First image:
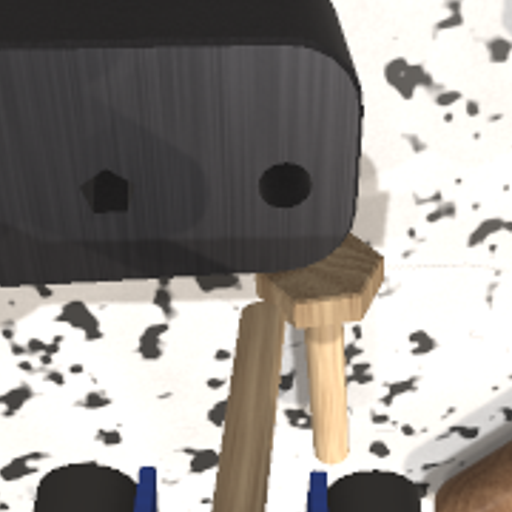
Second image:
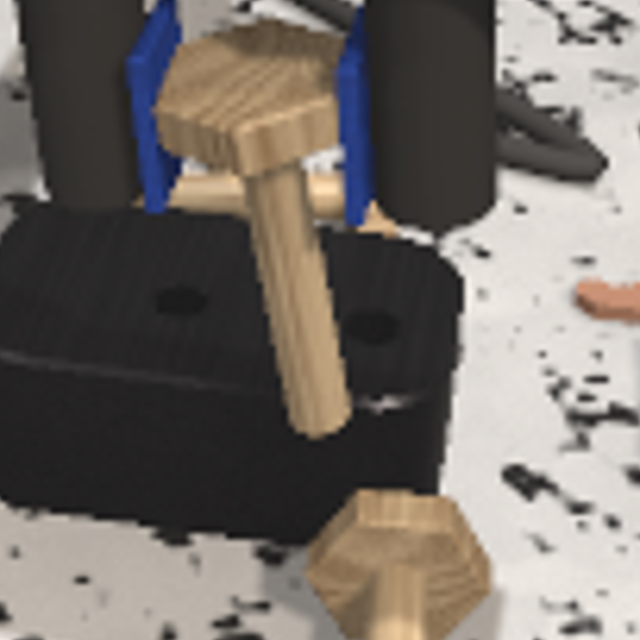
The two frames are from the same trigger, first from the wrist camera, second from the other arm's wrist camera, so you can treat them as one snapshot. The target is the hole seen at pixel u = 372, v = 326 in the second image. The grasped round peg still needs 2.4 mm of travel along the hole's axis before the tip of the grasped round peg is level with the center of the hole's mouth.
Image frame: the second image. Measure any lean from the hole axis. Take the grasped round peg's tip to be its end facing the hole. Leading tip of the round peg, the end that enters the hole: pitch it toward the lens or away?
Toward the lens
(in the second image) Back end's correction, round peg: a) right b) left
a
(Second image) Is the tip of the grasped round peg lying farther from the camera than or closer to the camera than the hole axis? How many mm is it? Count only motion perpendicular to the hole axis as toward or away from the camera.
Closer, 22 mm
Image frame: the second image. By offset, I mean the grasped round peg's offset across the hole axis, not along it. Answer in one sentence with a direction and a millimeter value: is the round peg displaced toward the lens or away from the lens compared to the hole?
It is displaced 22 mm toward the lens.
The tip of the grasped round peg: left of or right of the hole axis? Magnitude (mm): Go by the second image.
Left, 5 mm
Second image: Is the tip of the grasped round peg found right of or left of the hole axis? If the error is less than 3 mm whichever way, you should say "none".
Left
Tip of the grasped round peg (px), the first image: (263, 317)
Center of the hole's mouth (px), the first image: (285, 185)
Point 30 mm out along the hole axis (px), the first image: (312, 323)
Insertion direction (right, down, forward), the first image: [-0.17, -0.67, 0.72]
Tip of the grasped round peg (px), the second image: (320, 414)
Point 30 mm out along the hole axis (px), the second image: (390, 122)
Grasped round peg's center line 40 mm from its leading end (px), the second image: (266, 139)
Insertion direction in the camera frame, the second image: [-0.07, 0.75, 0.66]
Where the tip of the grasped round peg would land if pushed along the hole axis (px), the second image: (319, 430)
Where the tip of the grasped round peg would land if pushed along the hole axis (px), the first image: (261, 307)
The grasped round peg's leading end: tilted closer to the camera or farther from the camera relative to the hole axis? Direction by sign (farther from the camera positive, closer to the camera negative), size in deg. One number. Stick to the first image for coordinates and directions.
-4
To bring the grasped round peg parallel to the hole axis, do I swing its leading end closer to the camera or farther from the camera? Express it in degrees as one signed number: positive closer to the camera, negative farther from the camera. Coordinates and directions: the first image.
-4
